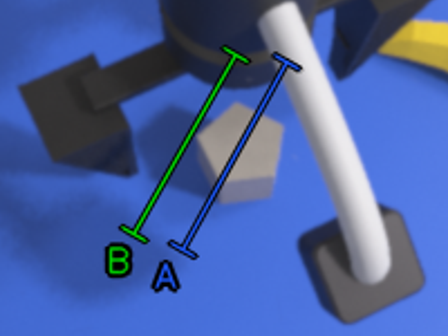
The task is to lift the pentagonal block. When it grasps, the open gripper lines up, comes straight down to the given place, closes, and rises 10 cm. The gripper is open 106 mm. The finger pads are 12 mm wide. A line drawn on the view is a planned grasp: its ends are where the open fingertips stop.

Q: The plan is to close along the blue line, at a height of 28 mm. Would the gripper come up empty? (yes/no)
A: no
